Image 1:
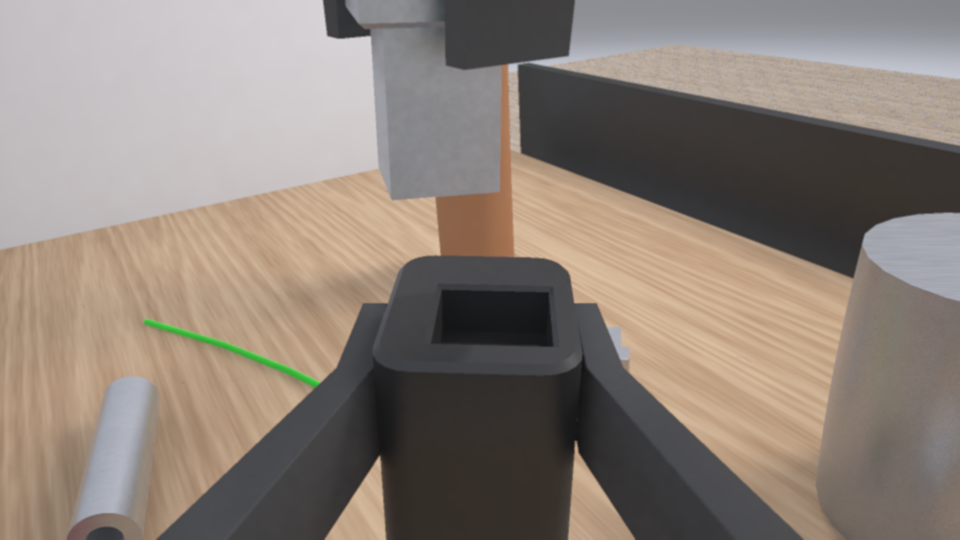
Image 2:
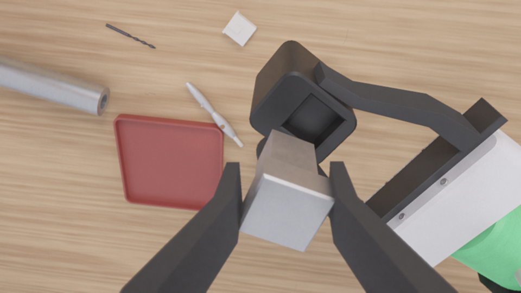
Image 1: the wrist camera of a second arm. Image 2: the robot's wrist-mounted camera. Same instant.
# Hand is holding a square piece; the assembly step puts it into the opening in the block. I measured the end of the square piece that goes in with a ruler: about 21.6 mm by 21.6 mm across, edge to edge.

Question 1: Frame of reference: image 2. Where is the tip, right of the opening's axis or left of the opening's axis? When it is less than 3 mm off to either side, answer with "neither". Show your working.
Tip at [284, 154], opening at [313, 124]
Gap along the axis ≈ 26.0 mm
Pushed straight in, it lands at [284, 129]
Its miss has a component of 29.3 px left
Scale that way ≈ 1.84 px/mm
Offset = 29.3 / 1.84 = 15.9 mm
Answer: left
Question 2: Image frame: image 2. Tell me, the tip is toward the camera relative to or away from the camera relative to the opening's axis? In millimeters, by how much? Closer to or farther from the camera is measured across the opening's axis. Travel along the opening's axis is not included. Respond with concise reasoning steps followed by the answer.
Image 2: tip at [284, 154], opening at [313, 124]
Image 1: tip at [436, 179], opening at [493, 312]
Let g be the gap along the axis, d the offset away from image 2's camera, and s the offset to the right in image 2
s ≈ -15.9 mm
In image 2 it looks 12.5 mm out along the axis: 0.46 g + 0.88 d + 0.07 s = 12.5
In image 1 it looks 27.7 mm out along the axis: 0.88 g - 0.33 d - 0.35 s = 27.7
Solving: g = 25.9 mm, d = 1.9 mm
Answer: away, 1.9 mm
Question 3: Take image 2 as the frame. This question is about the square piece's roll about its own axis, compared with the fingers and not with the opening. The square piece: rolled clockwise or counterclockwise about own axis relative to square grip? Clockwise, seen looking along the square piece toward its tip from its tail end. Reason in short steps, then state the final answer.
Across its tip, its midline runs from [264, 147] to [304, 161]
Square in the fingers, that would run from [262, 154] to [306, 154]
So it's rolled about 24° clockwise
Answer: clockwise
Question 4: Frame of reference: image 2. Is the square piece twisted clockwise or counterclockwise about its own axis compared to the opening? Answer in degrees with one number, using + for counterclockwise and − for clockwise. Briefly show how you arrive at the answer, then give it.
Across its tip, its midline runs from [264, 147] to [304, 161]
Matched to the opening, that would run from [267, 142] to [301, 166]
So it's rolled about 16° counterclockwise
Answer: 16
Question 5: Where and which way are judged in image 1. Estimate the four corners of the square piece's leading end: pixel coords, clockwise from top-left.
[378, 167], [474, 160], [499, 191], [391, 200]
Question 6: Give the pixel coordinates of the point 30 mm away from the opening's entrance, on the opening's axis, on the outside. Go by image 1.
[495, 176]
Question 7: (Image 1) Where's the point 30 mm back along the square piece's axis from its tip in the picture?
[432, 28]
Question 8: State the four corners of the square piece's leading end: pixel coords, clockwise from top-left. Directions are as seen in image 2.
[272, 129], [313, 144], [295, 178], [256, 164]
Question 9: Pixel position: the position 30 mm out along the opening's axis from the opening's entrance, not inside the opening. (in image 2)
[317, 152]
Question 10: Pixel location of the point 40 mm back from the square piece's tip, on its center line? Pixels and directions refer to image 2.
[285, 206]
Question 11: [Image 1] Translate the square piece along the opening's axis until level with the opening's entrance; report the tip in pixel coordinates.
[438, 289]
